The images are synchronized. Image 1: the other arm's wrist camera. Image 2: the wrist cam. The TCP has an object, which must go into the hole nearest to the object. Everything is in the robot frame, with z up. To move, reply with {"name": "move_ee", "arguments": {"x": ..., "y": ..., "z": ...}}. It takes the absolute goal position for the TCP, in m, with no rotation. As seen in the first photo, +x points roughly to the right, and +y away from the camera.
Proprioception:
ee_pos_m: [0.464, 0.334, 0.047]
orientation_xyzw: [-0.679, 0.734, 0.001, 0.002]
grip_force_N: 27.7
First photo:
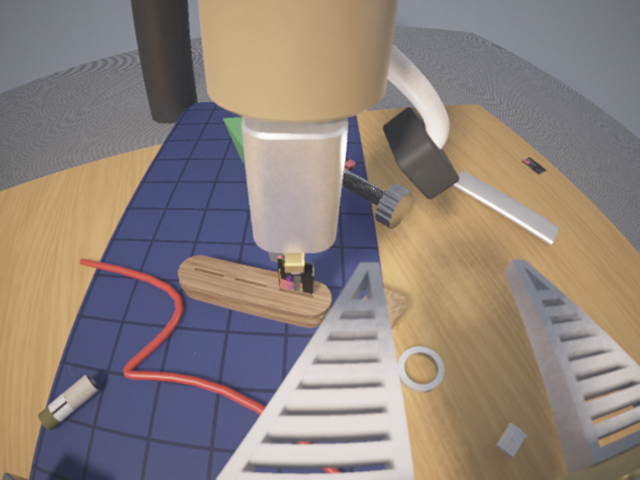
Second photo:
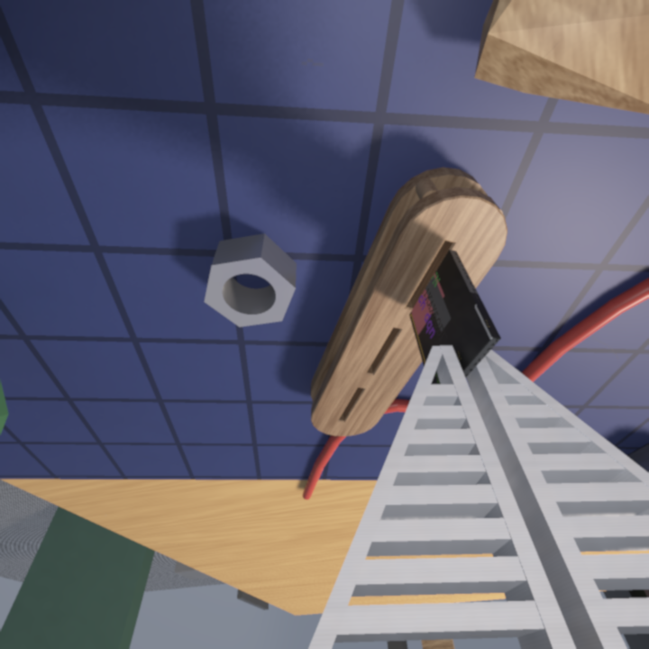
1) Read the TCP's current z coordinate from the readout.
0.047

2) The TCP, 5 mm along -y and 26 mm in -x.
{"name": "move_ee", "arguments": {"x": 0.438, "y": 0.329, "z": 0.047}}
